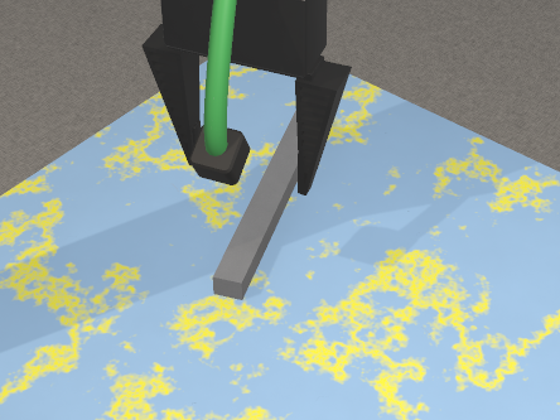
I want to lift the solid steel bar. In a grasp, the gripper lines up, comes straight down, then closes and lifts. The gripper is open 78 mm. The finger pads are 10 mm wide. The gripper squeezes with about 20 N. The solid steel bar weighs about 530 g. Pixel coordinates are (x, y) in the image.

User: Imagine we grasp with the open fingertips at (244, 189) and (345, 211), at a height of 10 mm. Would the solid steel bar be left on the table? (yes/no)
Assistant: no
